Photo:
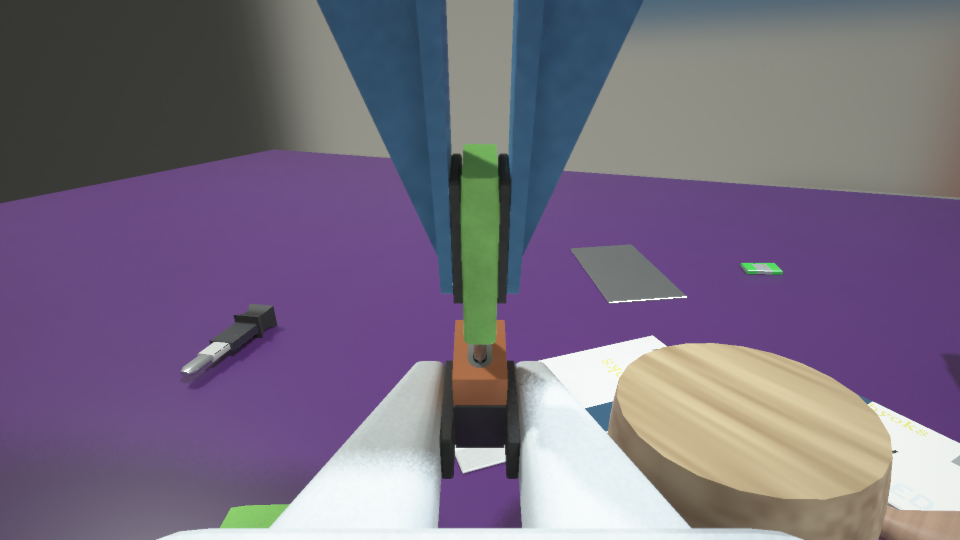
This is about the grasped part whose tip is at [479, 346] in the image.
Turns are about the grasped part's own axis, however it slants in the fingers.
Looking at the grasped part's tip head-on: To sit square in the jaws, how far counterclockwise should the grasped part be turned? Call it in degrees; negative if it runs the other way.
0
